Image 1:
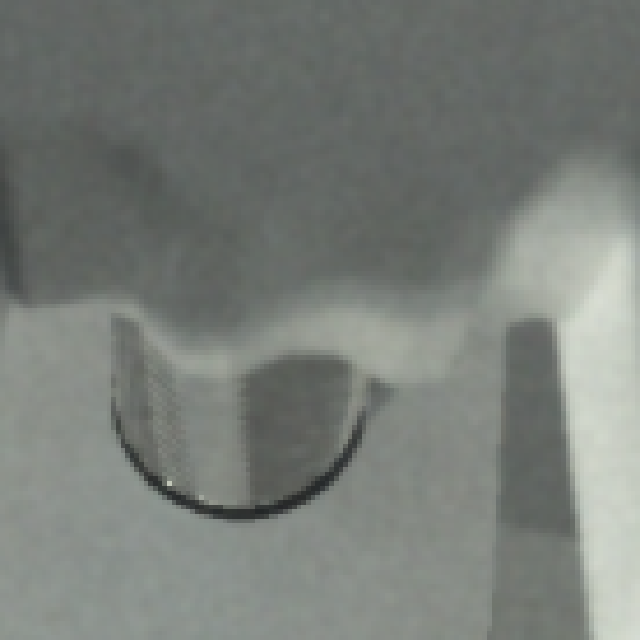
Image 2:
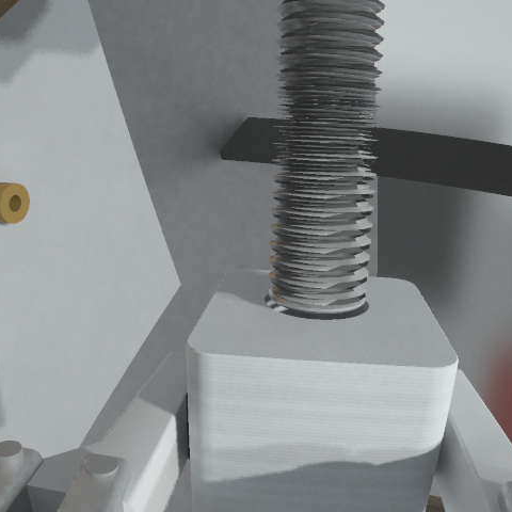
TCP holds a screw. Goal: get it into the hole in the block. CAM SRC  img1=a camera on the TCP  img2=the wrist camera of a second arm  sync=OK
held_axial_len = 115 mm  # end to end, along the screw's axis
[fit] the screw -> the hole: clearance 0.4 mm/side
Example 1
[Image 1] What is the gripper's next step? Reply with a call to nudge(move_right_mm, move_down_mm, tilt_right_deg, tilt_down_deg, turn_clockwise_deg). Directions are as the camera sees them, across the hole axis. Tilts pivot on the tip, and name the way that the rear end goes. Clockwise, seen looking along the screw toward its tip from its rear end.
nudge(0.2, 0.1, 0, 0, 0)
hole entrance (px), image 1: (240, 395)
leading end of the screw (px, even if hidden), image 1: (238, 392)
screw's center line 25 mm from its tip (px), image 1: (252, 305)
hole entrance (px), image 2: (316, 301)
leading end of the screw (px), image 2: (316, 298)
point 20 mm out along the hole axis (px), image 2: (323, 200)
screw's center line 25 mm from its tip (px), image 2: (324, 170)
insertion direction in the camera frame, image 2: [-0.04, 0.94, 0.33]
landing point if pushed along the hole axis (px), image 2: (316, 301)
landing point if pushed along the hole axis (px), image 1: (238, 394)
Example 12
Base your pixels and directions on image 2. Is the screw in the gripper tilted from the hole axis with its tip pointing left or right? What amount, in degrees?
0 deg
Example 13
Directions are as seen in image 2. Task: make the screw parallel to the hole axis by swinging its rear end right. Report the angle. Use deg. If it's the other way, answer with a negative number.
0
